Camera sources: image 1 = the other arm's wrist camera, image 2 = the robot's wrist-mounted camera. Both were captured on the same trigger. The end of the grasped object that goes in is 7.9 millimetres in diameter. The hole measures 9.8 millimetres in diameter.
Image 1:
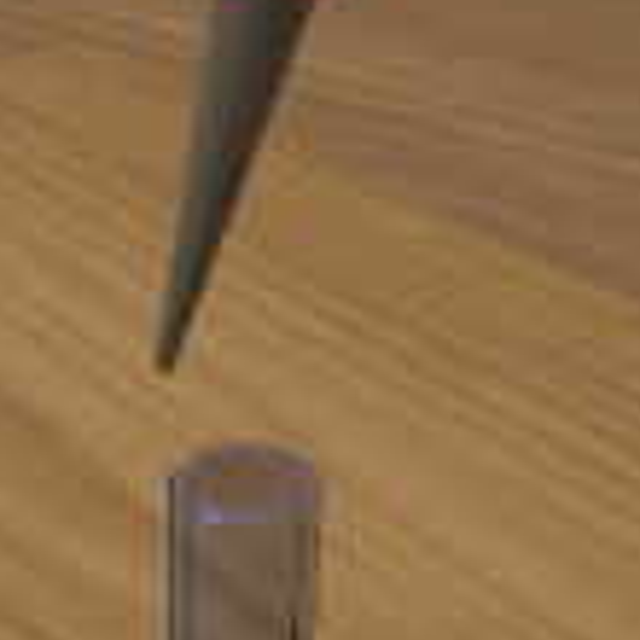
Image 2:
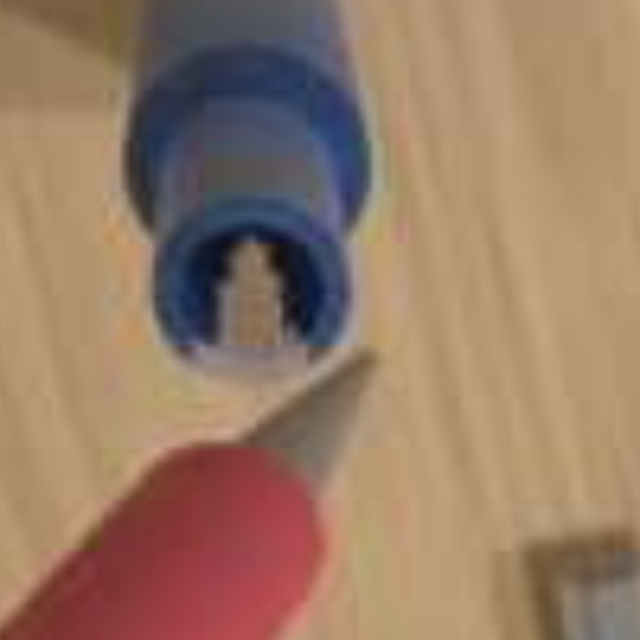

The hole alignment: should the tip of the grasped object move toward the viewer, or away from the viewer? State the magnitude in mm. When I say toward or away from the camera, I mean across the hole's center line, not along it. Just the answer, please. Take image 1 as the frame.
away, 2 mm
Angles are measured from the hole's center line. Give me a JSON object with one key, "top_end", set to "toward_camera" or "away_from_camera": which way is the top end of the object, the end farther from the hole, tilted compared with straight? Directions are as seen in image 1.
{"top_end": "away_from_camera"}
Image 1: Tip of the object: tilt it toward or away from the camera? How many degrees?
Away, 6.2°
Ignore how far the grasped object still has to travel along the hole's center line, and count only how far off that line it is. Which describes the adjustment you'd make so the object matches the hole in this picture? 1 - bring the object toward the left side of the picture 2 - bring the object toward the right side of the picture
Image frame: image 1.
2
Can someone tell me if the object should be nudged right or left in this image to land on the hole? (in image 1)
It should be nudged right.
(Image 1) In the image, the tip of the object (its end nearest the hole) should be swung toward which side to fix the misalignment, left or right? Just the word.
right
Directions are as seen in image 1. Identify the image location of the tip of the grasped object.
(162, 369)
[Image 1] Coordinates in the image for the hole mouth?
(246, 480)
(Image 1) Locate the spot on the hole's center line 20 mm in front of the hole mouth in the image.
(251, 270)
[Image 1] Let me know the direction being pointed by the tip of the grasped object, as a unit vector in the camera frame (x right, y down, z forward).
[-0.29, 0.87, 0.40]
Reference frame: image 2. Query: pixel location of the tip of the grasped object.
(367, 360)
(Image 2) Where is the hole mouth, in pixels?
(252, 293)
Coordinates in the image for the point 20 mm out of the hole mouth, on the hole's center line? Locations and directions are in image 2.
(254, 380)
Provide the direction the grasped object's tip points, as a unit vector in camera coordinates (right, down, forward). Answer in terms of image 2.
[0.00, -0.29, 0.96]
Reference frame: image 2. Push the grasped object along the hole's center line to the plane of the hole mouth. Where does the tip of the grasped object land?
(360, 312)
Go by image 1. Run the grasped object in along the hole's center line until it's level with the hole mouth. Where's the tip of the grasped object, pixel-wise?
(162, 490)
